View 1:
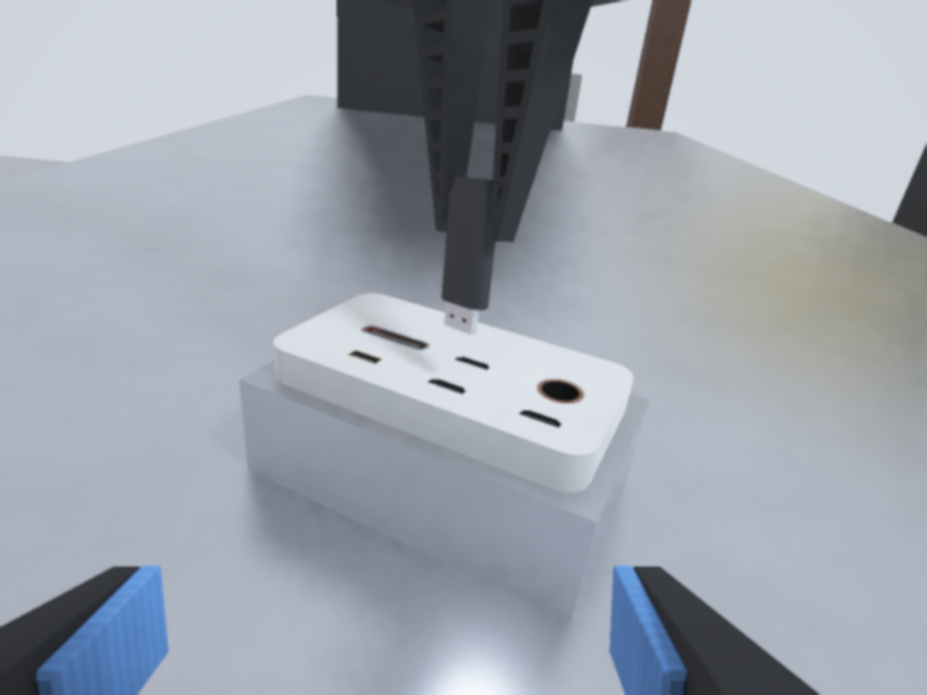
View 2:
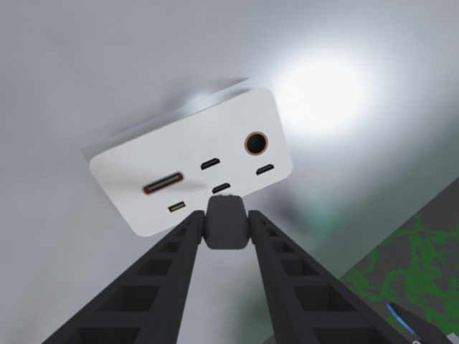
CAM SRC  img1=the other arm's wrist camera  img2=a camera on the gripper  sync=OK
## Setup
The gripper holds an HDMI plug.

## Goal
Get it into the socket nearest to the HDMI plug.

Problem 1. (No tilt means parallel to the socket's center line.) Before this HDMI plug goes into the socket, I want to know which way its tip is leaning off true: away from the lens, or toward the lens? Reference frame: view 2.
Away from the lens
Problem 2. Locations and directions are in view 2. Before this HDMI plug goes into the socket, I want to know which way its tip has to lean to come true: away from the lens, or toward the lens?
Toward the lens
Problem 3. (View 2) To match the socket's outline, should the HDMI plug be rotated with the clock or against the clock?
against
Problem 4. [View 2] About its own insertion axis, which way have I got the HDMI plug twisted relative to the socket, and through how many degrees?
Clockwise, through 22 degrees.
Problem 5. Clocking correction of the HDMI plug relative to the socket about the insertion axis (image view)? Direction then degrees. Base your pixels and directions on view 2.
CCW 22 deg
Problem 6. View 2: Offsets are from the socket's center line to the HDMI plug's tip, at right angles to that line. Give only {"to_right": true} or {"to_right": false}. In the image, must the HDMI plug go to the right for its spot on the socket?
{"to_right": false}
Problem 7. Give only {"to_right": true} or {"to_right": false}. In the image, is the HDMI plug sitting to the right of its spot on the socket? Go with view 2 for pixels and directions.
{"to_right": true}
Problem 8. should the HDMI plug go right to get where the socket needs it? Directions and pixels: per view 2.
no
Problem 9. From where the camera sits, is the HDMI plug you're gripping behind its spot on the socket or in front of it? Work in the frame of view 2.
In front
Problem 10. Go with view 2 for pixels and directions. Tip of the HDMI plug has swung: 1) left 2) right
2
